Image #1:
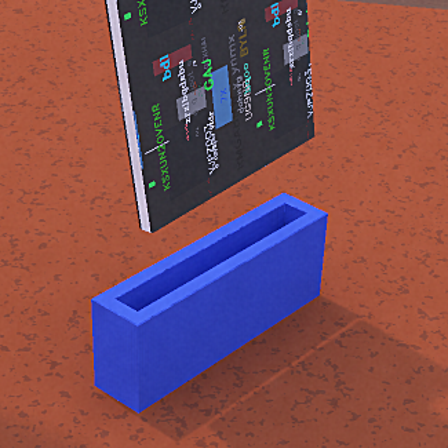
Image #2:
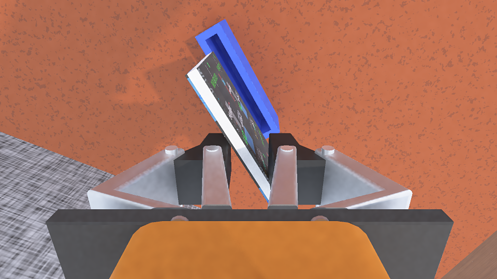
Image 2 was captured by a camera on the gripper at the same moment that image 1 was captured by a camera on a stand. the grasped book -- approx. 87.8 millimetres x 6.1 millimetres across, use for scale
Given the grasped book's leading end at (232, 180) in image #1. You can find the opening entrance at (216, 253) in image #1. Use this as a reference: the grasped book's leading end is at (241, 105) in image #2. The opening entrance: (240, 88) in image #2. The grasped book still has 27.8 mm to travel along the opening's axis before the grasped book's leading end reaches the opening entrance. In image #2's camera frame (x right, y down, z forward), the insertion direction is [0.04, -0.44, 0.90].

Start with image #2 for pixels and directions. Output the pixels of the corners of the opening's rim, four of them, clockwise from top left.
(205, 40), (216, 33), (271, 129), (260, 135)

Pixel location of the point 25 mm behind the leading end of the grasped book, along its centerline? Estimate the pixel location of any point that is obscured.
(242, 114)

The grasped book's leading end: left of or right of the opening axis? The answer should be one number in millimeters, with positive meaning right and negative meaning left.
3.7

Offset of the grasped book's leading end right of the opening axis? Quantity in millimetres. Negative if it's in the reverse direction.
3.7

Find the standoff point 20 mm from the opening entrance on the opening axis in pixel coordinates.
(238, 95)

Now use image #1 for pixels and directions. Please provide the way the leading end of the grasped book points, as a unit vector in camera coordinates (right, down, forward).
[0.07, 0.80, 0.59]

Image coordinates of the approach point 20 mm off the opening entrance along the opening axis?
(218, 205)

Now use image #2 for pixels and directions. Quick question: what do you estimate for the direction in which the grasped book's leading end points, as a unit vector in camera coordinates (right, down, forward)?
[-0.07, -0.35, 0.93]

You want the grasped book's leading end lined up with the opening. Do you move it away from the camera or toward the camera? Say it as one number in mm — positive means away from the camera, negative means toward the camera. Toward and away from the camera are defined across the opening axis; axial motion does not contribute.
-5.0

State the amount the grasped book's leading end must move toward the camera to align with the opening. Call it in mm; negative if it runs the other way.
5.0

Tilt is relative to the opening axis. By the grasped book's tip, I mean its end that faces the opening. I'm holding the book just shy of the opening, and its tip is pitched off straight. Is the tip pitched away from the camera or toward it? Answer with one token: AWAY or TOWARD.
AWAY

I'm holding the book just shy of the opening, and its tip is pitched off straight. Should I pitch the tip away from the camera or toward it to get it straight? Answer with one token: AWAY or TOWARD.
TOWARD

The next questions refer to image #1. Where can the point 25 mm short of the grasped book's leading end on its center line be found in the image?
(225, 113)

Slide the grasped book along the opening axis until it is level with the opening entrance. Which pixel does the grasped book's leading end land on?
(229, 247)

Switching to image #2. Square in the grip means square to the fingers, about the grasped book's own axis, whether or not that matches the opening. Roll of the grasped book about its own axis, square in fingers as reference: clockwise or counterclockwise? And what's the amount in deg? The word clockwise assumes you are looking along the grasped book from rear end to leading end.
Counterclockwise, 30 degrees

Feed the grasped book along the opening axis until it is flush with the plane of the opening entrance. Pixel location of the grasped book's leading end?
(243, 94)

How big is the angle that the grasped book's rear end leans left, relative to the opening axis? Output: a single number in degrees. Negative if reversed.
-5

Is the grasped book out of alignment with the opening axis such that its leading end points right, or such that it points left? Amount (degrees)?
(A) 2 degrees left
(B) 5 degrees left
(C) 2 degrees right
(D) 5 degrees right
B

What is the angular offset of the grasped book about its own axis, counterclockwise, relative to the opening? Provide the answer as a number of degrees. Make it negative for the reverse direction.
1
